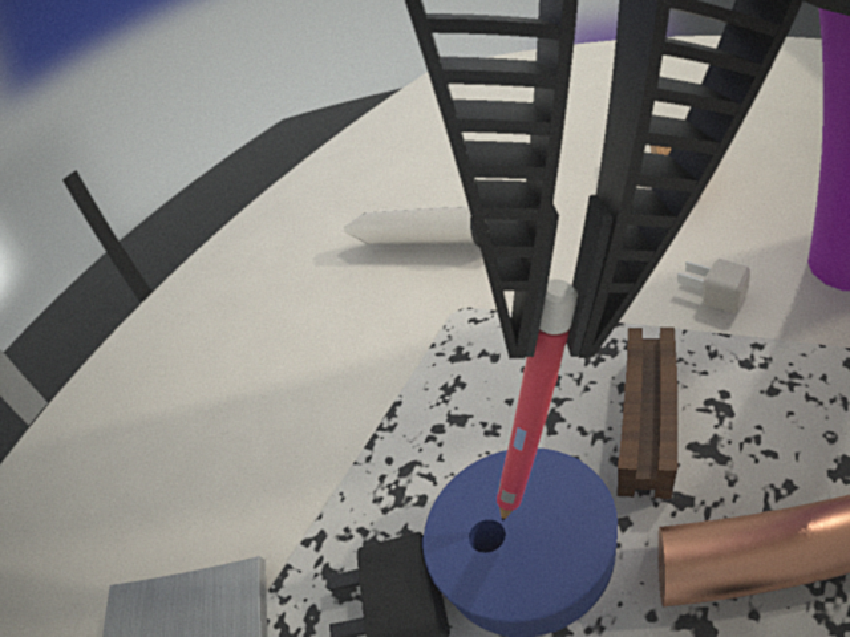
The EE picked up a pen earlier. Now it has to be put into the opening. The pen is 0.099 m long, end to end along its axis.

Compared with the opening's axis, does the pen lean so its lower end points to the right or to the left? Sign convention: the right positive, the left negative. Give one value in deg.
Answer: -16

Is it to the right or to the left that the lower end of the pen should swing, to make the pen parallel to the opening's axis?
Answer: Right

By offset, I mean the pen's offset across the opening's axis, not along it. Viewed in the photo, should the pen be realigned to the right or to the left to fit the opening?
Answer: Left

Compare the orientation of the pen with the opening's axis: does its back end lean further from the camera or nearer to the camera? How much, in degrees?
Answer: Nearer, 5 deg

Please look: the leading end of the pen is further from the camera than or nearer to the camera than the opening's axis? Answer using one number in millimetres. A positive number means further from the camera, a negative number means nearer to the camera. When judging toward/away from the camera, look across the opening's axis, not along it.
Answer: 1
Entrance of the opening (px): (487, 535)
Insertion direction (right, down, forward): [0.30, 0.74, 0.60]
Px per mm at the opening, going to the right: 2.8
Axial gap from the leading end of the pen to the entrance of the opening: 5 mm
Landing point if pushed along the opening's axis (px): (505, 525)
